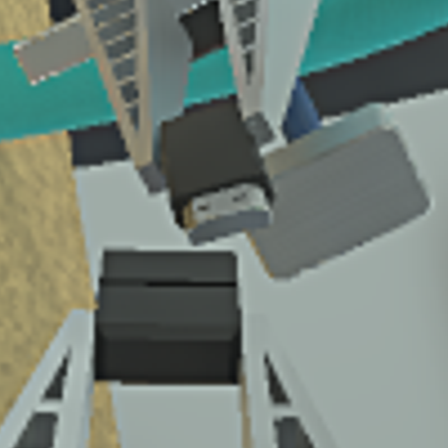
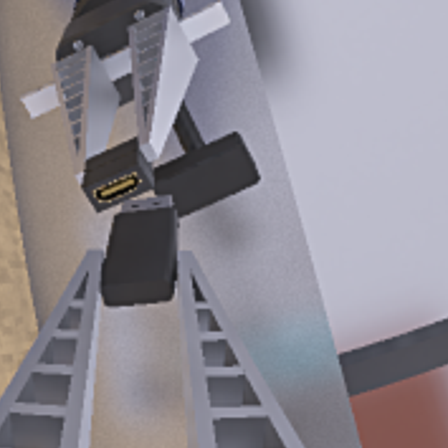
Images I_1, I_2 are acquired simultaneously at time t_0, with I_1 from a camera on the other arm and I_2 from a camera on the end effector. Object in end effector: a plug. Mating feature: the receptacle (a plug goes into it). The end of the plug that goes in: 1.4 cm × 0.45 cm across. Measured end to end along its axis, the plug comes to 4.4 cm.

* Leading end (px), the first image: [229, 225]
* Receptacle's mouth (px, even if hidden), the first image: [168, 278]
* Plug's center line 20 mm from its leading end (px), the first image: [215, 175]
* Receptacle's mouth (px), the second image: [117, 189]
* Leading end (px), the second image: [148, 204]
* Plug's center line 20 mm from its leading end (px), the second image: [143, 240]
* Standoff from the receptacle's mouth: 15.9 mm
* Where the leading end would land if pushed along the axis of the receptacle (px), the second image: [147, 180]
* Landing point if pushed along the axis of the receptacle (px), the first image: [232, 270]

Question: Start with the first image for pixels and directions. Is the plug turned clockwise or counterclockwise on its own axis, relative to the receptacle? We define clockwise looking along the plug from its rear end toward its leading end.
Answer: Clockwise

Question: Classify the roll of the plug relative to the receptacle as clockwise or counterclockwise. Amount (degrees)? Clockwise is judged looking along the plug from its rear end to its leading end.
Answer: 17 degrees clockwise

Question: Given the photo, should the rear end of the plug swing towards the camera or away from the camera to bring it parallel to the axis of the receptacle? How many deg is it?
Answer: 0 degrees

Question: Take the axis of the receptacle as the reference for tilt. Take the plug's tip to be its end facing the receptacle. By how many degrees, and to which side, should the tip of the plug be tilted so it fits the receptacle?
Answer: 5° to the left
